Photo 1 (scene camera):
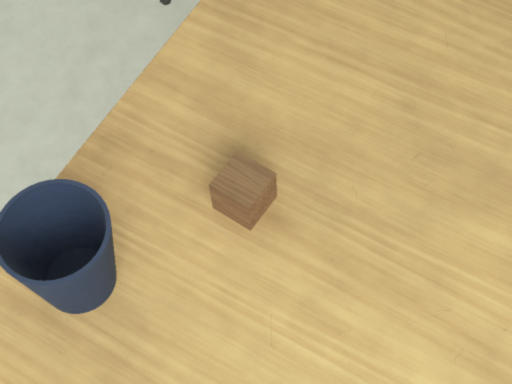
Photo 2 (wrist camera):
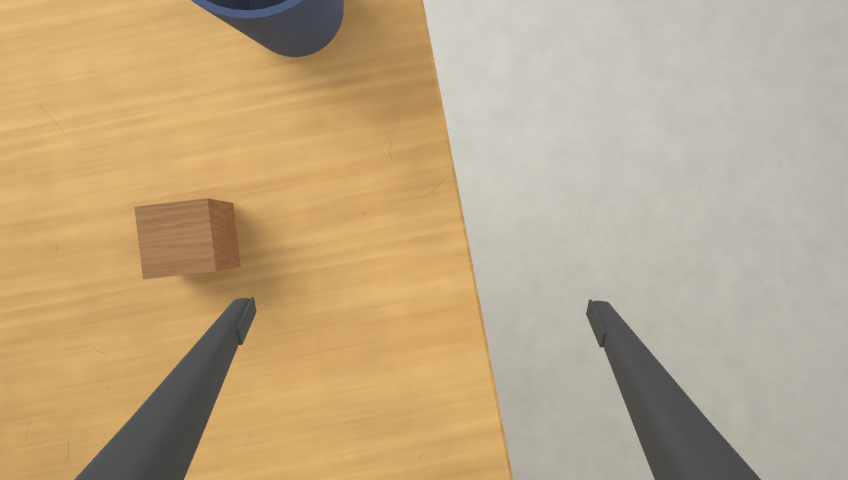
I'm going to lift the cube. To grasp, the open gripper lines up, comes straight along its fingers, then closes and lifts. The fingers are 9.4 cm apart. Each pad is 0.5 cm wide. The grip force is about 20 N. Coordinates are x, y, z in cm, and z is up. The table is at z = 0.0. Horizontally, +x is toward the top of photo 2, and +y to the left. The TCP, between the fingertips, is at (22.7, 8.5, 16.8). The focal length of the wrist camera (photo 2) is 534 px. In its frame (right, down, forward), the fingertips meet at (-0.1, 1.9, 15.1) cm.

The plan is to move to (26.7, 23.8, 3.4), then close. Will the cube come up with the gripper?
No

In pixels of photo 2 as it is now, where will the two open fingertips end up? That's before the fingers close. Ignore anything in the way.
(44, 198) and (222, 200)

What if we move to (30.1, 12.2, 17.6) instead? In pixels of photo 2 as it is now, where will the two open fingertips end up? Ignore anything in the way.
(104, 33) and (457, 36)

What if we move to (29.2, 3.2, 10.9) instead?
(436, 122) and (674, 123)

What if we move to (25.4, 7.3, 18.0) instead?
(288, 208) and (648, 211)

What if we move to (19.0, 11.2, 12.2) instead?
(221, 389) and (475, 391)
